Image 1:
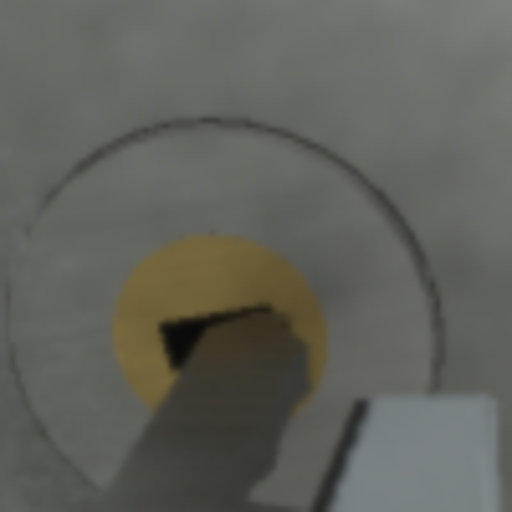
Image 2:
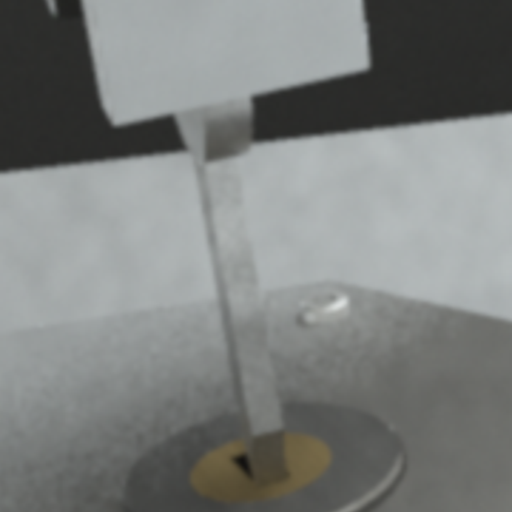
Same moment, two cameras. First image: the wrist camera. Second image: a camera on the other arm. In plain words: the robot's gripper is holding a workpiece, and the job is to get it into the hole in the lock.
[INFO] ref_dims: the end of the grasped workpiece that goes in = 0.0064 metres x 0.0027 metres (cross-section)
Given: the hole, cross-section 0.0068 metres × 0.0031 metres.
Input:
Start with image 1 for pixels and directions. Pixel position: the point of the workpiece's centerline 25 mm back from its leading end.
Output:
(189, 492)

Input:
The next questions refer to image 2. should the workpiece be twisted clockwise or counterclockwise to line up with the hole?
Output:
counterclockwise

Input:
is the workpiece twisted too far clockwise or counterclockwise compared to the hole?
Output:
clockwise

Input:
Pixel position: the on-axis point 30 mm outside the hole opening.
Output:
(196, 143)

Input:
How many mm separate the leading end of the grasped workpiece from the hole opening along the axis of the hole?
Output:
0.2 mm

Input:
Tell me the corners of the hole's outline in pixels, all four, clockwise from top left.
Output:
(230, 458), (262, 447), (291, 475), (259, 487)

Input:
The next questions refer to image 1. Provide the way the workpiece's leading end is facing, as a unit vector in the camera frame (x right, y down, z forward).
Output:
[-0.02, -0.30, 0.95]

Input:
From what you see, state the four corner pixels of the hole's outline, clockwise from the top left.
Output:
(157, 322), (271, 302), (284, 352), (170, 371)

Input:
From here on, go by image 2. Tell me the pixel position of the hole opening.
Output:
(260, 466)

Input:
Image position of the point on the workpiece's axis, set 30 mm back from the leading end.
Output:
(214, 153)

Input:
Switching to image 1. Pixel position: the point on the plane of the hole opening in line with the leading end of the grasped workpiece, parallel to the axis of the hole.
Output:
(275, 333)

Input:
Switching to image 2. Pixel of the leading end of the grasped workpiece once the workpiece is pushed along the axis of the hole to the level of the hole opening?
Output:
(271, 481)

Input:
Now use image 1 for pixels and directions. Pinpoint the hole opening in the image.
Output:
(221, 337)

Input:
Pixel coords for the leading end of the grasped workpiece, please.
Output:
(274, 334)

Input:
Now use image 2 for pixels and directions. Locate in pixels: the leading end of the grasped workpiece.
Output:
(271, 479)

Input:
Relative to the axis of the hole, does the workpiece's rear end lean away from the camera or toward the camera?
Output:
toward

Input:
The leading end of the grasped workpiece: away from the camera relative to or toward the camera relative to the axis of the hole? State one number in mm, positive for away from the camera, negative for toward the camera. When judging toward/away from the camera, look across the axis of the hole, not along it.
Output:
-3.1

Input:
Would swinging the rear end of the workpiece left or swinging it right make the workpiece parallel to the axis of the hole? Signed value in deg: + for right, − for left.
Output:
-1
